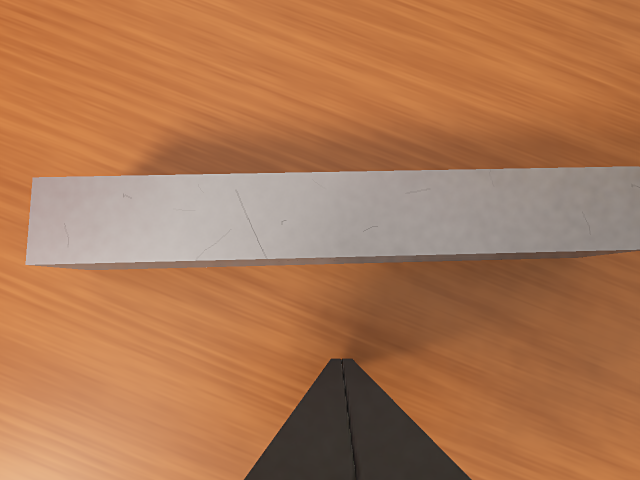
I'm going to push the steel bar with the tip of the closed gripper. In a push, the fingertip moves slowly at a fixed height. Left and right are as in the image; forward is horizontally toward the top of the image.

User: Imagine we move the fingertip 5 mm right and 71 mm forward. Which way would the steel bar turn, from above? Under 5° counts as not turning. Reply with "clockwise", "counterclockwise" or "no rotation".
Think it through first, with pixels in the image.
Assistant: The push goes from (341, 365) to (353, 162).
In the image, it goes mostly up.
The center of mass is at (340, 222). Projected to the push's height, it's at (338, 227).
The push's line passes right of the center of mass.
Pushing up, right of the center of mass, turns it counterclockwise.
Answer: counterclockwise
